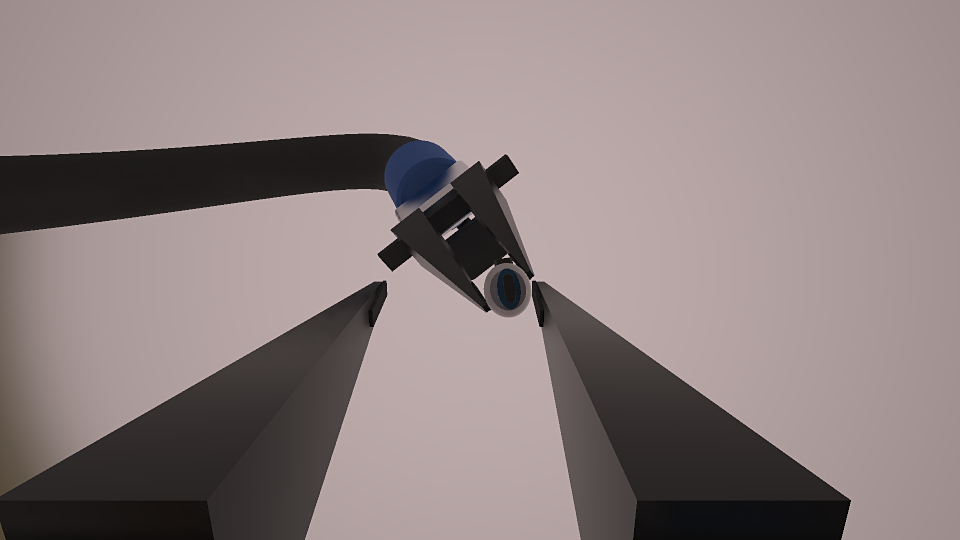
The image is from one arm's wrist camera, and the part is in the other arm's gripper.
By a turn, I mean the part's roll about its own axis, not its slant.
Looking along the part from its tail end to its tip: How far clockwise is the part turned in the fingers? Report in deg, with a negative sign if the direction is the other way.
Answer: -29.7
